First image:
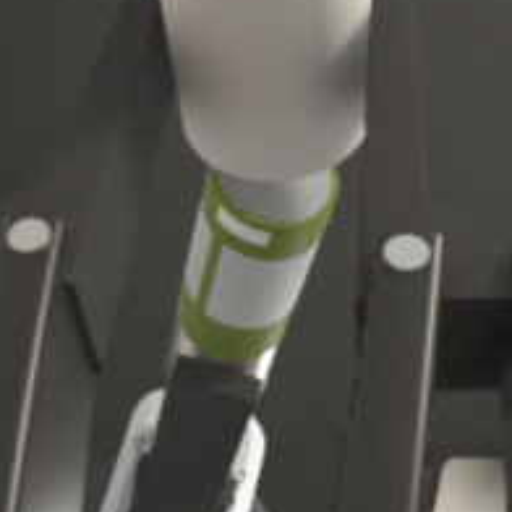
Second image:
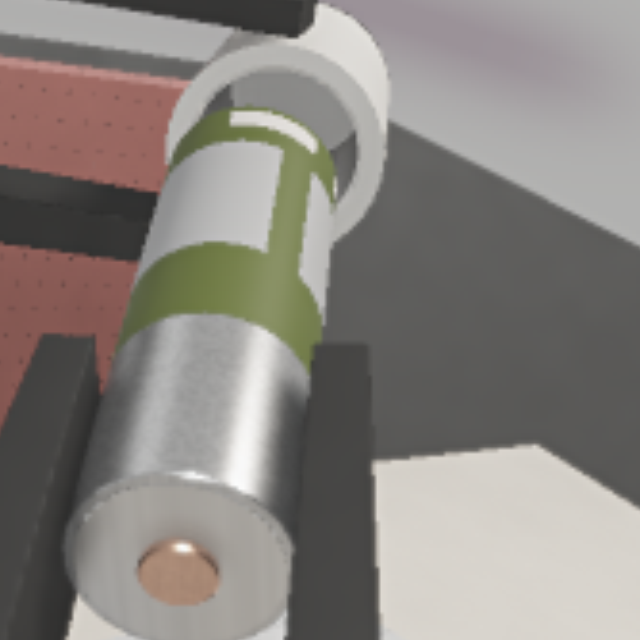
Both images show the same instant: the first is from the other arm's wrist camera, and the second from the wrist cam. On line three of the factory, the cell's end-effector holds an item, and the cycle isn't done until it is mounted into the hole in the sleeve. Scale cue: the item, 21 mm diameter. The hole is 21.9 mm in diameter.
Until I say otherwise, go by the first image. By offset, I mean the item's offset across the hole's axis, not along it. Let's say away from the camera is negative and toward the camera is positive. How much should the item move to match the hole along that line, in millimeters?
-1 mm
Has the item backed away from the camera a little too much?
No
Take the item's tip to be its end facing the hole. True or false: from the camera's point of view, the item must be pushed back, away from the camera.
True
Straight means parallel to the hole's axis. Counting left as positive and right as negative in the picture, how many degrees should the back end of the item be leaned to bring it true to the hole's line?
-15°
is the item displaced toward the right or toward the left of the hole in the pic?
toward the left
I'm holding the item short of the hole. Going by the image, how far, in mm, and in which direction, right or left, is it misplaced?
1 mm, left
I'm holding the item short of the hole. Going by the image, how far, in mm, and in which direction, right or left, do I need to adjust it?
1 mm, right
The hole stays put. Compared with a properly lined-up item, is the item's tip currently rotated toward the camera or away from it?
The tip is rotated 5° toward the camera.
